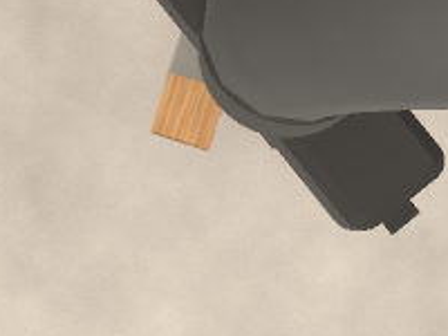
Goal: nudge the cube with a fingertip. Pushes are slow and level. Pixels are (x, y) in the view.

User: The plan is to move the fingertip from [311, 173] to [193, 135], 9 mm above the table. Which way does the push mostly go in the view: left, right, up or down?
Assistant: left

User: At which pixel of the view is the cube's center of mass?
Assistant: [189, 112]

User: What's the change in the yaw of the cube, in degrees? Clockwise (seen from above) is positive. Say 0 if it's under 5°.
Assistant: 33
